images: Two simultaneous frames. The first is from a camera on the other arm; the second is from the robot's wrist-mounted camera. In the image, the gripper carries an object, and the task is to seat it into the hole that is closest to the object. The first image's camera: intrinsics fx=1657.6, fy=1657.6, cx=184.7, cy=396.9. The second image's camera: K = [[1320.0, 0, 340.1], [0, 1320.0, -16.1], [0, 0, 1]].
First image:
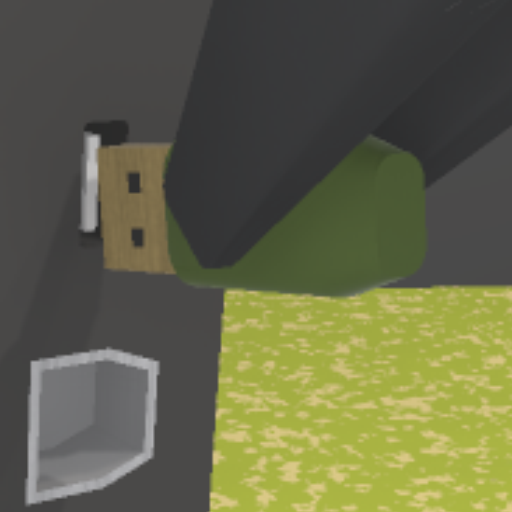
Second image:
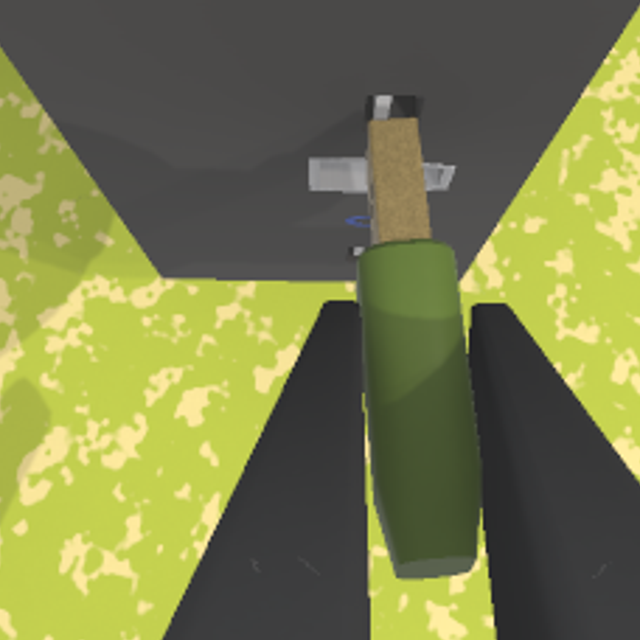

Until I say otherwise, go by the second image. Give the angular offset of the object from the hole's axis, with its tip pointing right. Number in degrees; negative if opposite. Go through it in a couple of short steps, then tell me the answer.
Tip at x=390, y=145
30 mm back along its center line: x=425, y=475
If it were straight, that would be at x=389, y=483
The difference has a component of 35.1 px right
At about 11.83 px/mm, that's 35.1 / 11.83 = 3.0 mm
Its rear end leans asin(3.0 / 30) = 6° that way, so its tip points left
Answer: -6
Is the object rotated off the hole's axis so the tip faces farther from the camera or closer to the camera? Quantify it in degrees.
Farther, 10°
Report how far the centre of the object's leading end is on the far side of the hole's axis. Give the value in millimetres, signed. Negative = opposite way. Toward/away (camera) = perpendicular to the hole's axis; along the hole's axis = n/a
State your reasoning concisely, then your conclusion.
The second image: tip at x=390, y=145, hole at x=392, y=115
The first image: tip at x=116, y=206, hole at x=103, y=184
Let g be the gap along the axis, d the offset away from the second image's camera, and s the offset to the right in the second image
s ≈ -0.2 mm
In the second image it looks 2.9 mm out along the axis: 0.96 g + 0.27 d = 2.9
In the first image it looks 1.6 mm across the axis (down is positive): 0.91 d - 0.41 s = 1.6
Solving: g = 2.6 mm, d = 1.7 mm
Answer: 1.7
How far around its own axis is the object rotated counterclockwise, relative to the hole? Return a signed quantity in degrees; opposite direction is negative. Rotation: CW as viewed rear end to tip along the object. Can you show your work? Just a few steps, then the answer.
Across its tip, its midline runs from x=366, y=147 to x=414, y=143
Matched to the hole, that would run from x=366, y=146 to x=414, y=143
So it's rolled about 1° counterclockwise
Answer: 1
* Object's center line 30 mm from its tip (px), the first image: x=337, y=213
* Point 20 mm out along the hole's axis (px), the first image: x=226, y=229
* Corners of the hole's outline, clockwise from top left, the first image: x=84, y=122, x=128, y=119, x=122, y=244, x=79, y=249
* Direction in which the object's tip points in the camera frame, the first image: [-0.66, -0.11, 0.74]
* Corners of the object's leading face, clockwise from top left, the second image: x=368, y=118, x=417, y=115, x=411, y=169, x=365, y=172
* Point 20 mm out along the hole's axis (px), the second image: x=391, y=332
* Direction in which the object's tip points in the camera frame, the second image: [-0.08, -0.85, 0.53]
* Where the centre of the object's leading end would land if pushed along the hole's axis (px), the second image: x=390, y=119
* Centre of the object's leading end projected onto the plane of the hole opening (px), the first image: x=102, y=201
